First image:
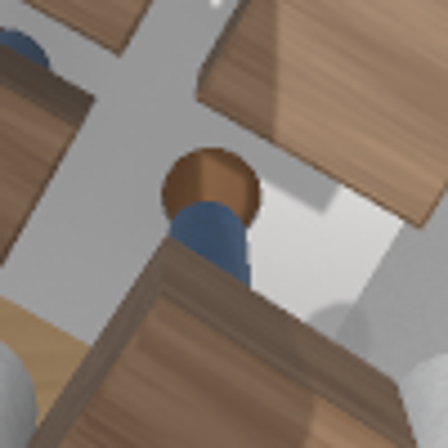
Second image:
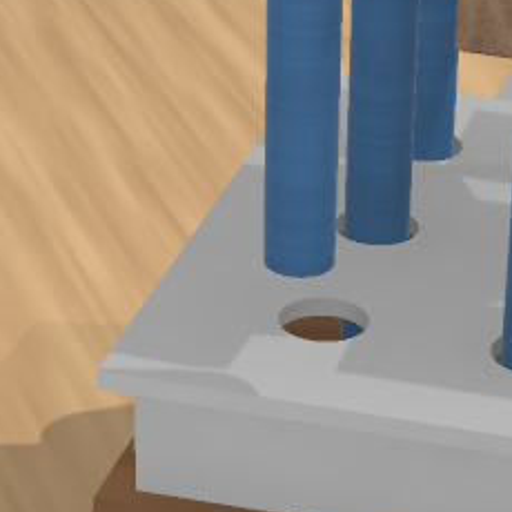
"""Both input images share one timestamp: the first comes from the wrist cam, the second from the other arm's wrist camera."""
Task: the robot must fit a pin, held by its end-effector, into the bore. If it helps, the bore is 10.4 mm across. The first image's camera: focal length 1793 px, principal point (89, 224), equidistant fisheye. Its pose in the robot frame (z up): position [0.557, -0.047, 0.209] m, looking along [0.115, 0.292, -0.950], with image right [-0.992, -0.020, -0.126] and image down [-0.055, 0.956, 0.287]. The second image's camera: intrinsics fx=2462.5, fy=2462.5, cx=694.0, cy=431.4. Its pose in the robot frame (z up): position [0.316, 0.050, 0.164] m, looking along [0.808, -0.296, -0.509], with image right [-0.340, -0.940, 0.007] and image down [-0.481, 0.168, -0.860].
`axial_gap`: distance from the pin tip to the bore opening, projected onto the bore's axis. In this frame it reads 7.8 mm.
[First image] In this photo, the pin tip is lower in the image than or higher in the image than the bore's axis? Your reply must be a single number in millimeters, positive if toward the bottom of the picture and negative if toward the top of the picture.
2.9
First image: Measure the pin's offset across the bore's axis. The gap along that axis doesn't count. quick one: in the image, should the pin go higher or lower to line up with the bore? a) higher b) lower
a
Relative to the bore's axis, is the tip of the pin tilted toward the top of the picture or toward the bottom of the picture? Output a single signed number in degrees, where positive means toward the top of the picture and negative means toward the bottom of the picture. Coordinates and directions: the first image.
0
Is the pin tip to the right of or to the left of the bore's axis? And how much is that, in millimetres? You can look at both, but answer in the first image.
0.3 mm left
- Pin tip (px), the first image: (206, 240)
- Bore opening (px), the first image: (211, 196)
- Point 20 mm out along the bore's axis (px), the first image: (208, 238)
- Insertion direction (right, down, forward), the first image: [0.08, -0.21, 0.98]
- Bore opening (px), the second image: (323, 319)
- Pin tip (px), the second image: (299, 260)
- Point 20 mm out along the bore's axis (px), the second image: (328, 162)
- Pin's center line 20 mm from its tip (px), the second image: (302, 99)
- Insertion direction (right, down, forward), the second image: [-0.10, 0.85, 0.52]
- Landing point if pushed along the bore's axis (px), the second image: (298, 320)
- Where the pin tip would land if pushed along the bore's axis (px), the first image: (208, 224)
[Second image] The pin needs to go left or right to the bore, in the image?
Right
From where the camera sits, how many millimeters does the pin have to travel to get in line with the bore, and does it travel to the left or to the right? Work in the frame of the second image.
2.9 mm, to the right
